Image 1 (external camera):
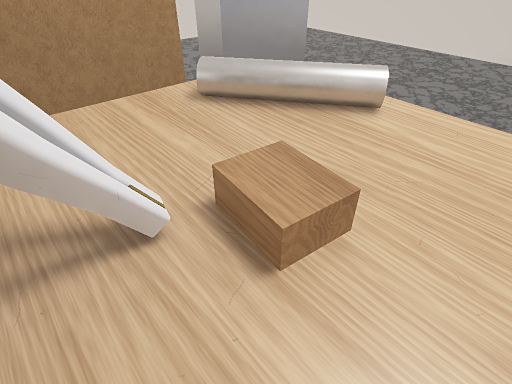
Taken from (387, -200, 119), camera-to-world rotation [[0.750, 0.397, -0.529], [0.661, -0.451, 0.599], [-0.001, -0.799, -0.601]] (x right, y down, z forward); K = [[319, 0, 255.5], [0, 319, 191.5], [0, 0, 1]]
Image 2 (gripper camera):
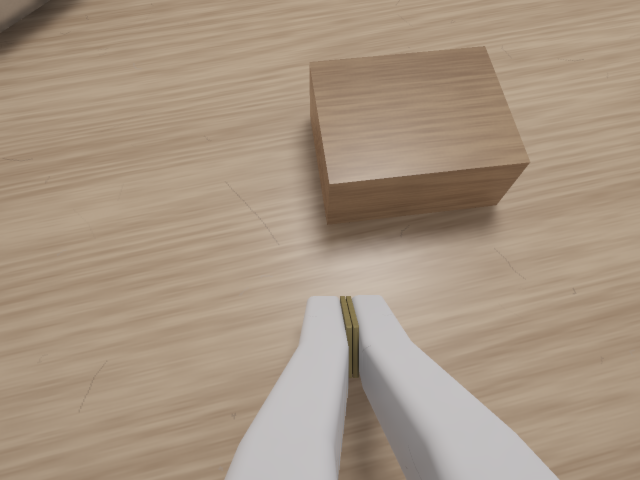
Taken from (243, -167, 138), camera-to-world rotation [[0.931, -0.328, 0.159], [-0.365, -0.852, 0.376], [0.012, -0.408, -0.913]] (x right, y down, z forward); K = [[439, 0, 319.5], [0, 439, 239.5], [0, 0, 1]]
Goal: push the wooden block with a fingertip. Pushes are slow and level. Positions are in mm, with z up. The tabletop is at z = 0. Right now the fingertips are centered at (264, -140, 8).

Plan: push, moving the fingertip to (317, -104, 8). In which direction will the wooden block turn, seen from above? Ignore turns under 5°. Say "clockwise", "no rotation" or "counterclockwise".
counterclockwise
